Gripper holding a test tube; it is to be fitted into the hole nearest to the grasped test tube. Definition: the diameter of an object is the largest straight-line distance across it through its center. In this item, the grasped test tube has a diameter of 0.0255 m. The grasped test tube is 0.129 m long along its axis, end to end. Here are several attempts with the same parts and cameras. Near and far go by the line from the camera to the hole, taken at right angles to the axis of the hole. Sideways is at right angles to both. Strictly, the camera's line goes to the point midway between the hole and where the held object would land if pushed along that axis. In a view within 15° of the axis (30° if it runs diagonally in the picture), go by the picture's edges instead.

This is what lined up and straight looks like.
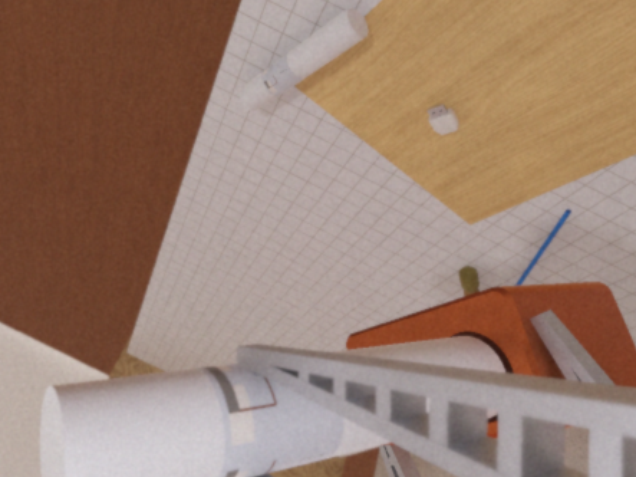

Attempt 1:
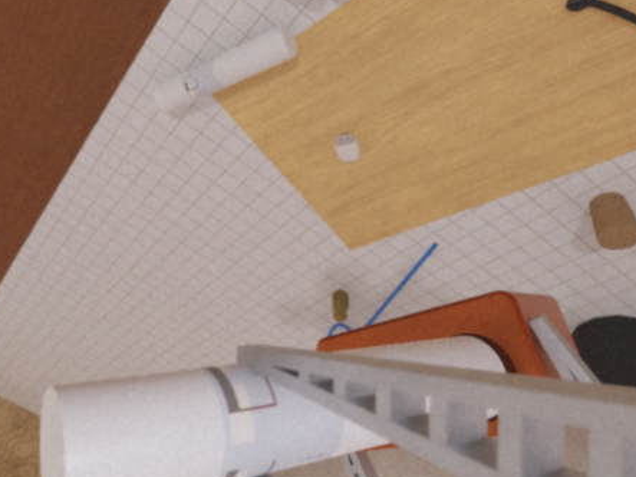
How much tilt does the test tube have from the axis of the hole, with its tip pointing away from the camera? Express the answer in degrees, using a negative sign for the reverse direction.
-18
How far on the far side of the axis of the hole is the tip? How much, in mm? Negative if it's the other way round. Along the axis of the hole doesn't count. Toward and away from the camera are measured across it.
-2.2
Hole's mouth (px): (471, 377)

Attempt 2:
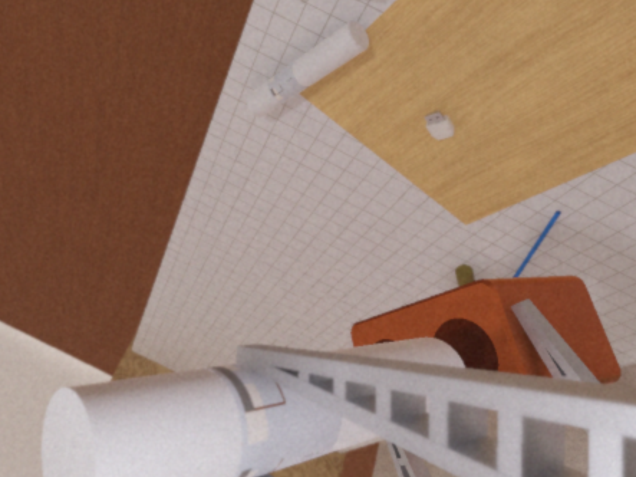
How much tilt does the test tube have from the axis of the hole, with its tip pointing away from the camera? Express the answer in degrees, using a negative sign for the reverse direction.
10
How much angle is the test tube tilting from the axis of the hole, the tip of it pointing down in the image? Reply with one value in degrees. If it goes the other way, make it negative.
-1
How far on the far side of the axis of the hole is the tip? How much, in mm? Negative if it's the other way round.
-2.6
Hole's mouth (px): (463, 357)

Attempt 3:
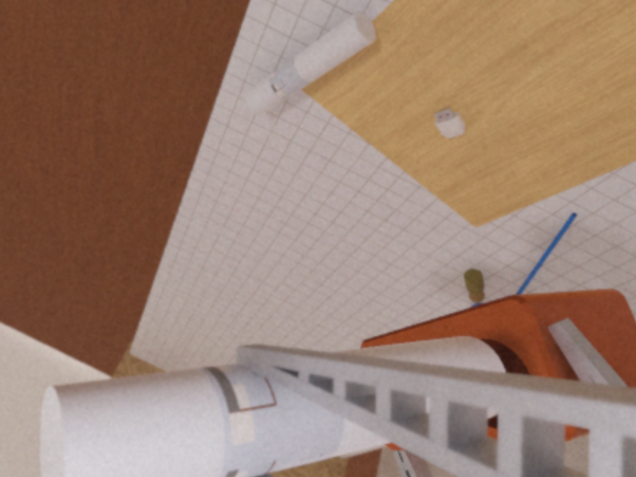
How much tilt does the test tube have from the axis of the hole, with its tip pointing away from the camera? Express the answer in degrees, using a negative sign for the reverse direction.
0
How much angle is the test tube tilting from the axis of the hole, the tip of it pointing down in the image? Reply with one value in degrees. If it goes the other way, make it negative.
0
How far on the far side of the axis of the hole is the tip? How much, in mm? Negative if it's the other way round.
0.5
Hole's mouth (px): (491, 383)
